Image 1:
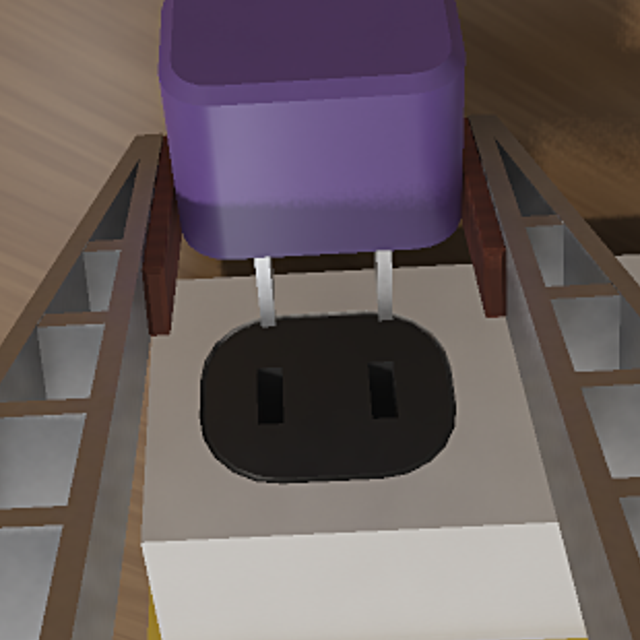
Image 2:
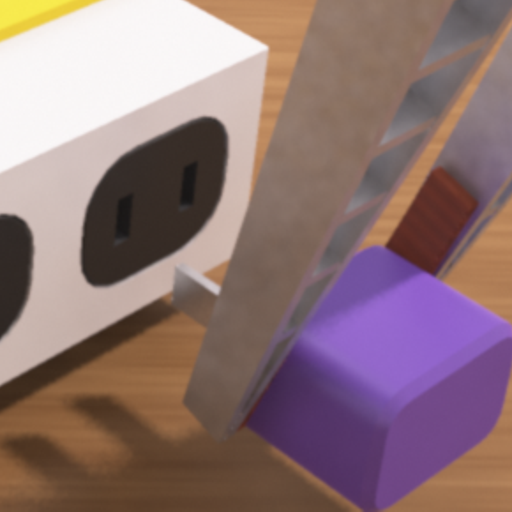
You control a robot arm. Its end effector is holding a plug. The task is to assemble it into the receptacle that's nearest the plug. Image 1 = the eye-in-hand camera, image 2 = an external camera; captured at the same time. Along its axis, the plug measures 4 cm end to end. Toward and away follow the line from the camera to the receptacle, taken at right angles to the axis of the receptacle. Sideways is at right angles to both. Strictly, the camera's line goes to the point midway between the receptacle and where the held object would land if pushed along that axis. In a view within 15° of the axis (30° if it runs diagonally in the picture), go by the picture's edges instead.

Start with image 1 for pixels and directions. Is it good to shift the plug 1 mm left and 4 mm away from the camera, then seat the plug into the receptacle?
Not yet. That move goes the wrong way. Move the plug 1 mm left and 4 mm toward the camera. Then guide it straight in.
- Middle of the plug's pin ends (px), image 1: (325, 303)
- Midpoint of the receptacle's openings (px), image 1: (326, 392)
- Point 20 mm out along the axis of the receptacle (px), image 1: (318, 274)
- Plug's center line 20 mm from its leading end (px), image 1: (317, 174)
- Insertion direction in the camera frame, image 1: [0.07, 0.77, 0.64]
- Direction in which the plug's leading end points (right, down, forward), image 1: [0.07, 0.77, 0.64]
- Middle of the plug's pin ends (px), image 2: (207, 264)
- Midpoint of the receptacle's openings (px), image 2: (156, 202)
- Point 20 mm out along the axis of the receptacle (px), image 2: (264, 272)
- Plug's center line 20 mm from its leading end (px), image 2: (320, 338)
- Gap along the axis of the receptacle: 11 mm
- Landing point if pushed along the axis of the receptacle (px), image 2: (151, 226)
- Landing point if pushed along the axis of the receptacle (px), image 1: (329, 364)
